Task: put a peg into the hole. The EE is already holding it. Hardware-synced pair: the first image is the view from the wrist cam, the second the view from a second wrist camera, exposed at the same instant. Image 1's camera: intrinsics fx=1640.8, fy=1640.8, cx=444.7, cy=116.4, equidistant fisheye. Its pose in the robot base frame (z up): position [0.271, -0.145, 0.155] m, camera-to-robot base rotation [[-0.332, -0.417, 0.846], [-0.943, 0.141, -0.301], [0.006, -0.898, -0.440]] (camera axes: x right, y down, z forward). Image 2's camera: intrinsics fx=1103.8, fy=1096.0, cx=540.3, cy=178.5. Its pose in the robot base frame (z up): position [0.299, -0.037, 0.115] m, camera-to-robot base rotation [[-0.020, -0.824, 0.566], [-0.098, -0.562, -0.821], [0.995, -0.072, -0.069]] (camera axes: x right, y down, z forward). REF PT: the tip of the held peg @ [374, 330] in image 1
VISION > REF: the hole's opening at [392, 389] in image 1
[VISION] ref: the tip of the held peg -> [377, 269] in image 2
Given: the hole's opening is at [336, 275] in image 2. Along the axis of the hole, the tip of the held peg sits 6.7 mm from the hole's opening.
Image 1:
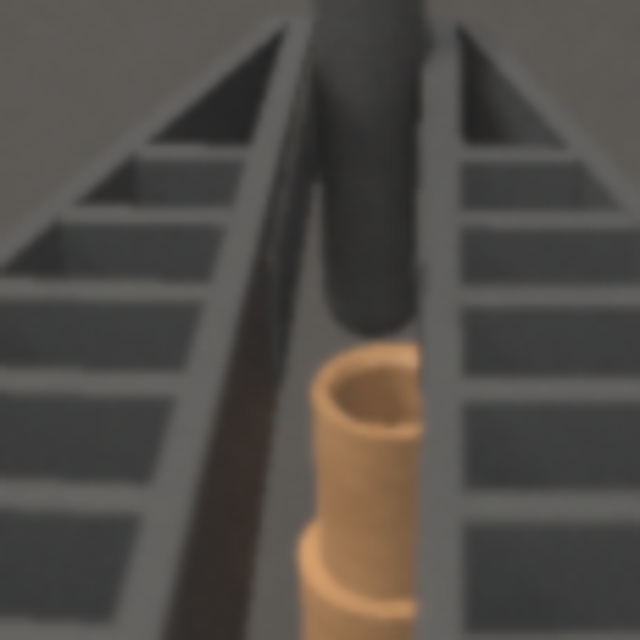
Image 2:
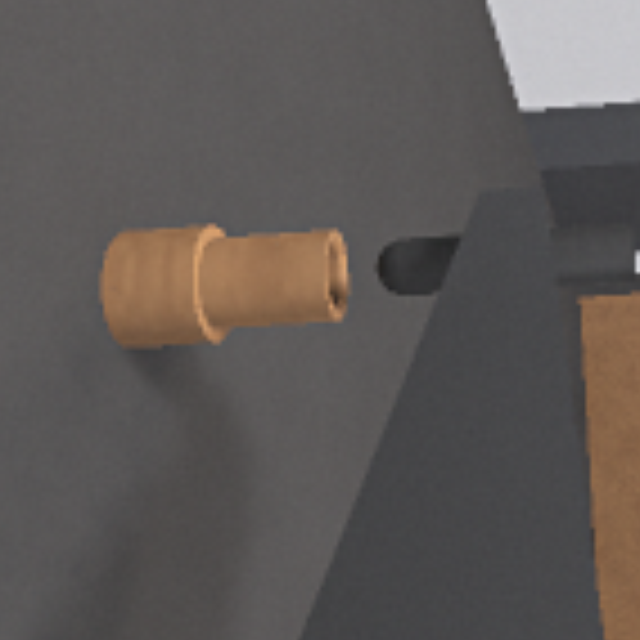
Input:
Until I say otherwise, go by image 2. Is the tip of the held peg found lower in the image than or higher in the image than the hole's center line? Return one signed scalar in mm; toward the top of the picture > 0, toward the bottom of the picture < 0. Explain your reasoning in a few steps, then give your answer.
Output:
Tip at [377, 269], hole at [336, 275]
Gap along the axis ≈ 6.7 mm
Pushed straight in, it lands at [334, 272]
Its miss has a component of 3.6 px toward the top of the picture
Scale that way ≈ 6.59 px/mm
Offset = 3.6 / 6.59 = 0.5 mm
Final answer: 0.5
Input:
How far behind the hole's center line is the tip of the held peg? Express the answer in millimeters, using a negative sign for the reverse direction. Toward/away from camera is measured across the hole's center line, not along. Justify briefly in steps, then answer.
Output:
Image 2: tip at [377, 269], hole at [336, 275]
Image 1: tip at [374, 330], hole at [392, 389]
Let g be the gap along the axis, d the offset away from image 2's camera, and s the offset downward in image 2
s ≈ -0.5 mm
In image 2 it looks 6.1 mm out along the axis: 0.97 g + 0.25 d = 6.1
In image 1 it looks -1.4 mm across the axis (right is positive): 0.67 d + 0.74 s = -1.4
Solving: g = 6.7 mm, d = -1.5 mm
Final answer: -1.5
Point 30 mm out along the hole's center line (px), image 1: [388, 74]
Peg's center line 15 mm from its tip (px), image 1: [372, 173]
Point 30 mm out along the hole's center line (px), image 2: [533, 262]
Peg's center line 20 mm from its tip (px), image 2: [510, 260]
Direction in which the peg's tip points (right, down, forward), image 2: [-1.00, 0.07, 0.07]
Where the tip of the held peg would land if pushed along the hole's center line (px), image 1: [376, 394]
